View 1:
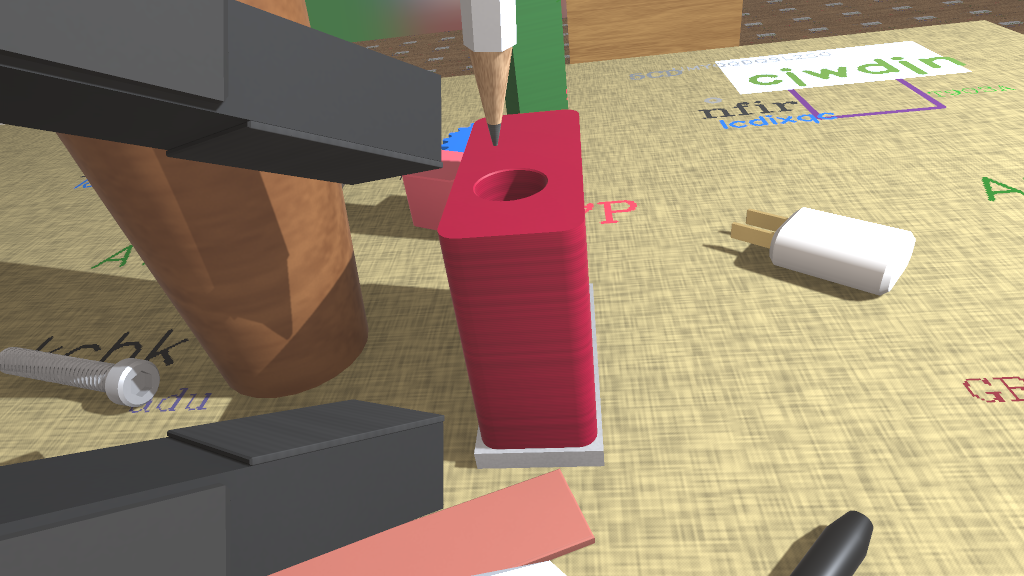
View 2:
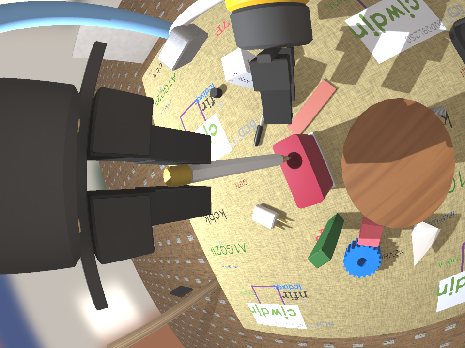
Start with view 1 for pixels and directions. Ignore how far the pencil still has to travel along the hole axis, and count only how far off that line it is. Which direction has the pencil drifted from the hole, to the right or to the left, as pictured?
It has drifted to the left.
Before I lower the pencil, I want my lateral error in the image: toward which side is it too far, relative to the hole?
The left.
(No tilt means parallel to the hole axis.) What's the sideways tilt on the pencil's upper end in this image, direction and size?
Right, 4.7°
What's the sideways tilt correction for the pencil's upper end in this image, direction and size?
Left, 4.7°
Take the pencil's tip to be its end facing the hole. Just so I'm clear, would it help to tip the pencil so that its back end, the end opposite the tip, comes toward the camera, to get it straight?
No
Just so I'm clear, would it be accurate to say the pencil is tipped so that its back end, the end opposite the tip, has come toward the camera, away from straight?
Yes
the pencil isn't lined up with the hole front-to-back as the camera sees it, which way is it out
forward, toward the camera
